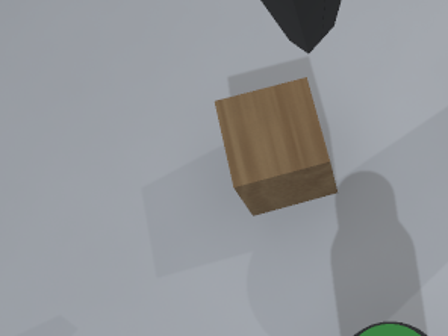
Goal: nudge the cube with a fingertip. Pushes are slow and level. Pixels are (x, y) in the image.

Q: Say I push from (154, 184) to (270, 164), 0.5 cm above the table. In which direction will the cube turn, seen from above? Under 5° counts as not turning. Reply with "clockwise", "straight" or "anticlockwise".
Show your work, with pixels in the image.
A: In the image, it goes mostly right.
The center of mass is at (279, 149). Projected to the push's height, it's at (284, 161).
The push's line passes through the center of mass.
Pushing right, through the center of mass, slides it with almost no turn.
Answer: straight
